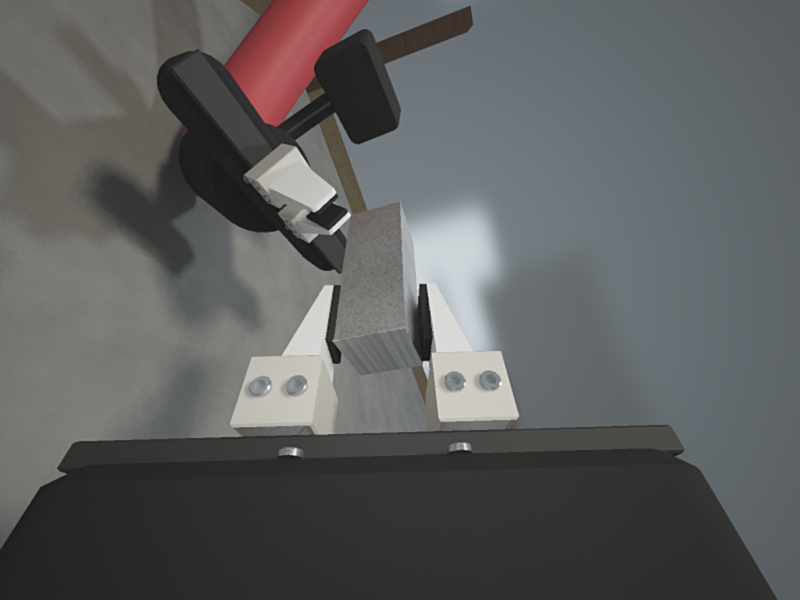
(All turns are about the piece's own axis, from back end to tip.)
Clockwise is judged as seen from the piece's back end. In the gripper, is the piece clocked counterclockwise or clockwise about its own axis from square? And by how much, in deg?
16 degrees counterclockwise
